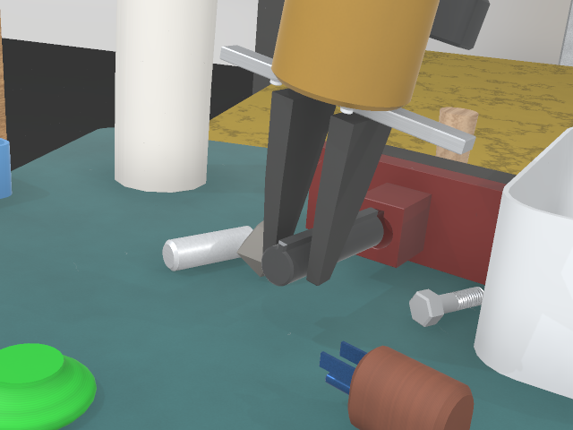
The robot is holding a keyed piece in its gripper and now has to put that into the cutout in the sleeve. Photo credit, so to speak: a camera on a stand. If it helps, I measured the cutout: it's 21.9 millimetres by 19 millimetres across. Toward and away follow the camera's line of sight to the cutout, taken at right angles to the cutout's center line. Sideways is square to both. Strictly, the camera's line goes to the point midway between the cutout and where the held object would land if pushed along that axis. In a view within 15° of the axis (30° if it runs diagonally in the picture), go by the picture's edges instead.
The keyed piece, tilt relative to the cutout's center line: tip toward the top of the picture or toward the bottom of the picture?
down
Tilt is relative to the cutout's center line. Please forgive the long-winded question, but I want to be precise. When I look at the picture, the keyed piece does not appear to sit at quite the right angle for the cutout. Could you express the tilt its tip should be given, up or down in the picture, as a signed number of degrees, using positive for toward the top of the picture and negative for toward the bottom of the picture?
+3.5°
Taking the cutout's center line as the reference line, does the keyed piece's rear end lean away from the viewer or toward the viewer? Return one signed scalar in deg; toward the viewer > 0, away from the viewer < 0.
-0.9
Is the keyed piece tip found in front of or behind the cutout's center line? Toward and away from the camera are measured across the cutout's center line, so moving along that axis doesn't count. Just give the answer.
in front
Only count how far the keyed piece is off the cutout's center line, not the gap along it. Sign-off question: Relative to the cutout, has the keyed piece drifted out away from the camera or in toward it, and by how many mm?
In toward the camera, 2.8 mm
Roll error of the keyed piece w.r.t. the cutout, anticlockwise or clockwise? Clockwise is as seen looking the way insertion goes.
clockwise
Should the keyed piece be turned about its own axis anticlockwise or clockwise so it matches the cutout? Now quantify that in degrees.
8.9° anticlockwise
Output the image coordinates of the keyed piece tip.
(369, 229)
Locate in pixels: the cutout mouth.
(376, 231)
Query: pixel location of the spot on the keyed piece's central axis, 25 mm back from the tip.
(343, 239)
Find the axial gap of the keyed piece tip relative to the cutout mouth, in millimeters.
9.4
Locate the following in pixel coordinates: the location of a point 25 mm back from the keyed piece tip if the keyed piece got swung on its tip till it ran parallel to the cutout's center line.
(345, 242)
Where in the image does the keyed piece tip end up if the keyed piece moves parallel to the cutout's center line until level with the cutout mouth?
(377, 224)
